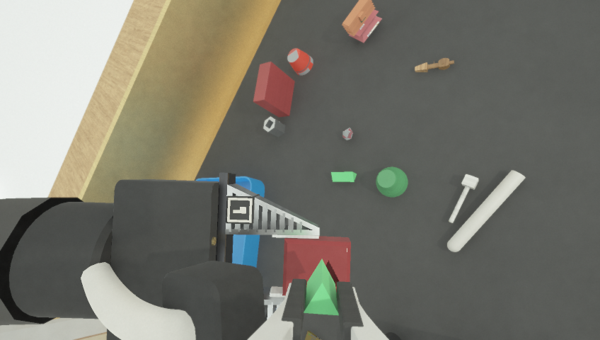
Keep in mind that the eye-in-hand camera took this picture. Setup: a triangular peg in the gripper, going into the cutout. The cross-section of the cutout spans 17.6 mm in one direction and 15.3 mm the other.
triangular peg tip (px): [321, 274]
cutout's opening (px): [327, 277]
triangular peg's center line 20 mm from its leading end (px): [321, 290]
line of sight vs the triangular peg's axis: 19°
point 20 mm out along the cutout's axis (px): [328, 291]
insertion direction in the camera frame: [0.08, 0.03, 1.00]
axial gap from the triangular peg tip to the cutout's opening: 25.7 mm
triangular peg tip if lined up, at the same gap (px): [329, 295]
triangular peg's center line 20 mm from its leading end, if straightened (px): [321, 290]
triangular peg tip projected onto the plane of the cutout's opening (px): [321, 260]
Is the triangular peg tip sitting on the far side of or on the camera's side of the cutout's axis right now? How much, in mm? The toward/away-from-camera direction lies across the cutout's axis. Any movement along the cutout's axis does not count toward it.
10.9 mm to the camera's side
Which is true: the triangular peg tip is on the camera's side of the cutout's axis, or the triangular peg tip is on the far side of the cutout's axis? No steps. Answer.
camera's side
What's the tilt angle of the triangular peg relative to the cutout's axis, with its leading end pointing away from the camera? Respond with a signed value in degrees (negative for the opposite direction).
0
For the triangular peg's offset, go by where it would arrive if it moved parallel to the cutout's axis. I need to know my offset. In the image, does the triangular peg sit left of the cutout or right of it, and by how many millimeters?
Left of it, 3.6 mm
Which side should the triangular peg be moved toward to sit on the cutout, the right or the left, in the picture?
right
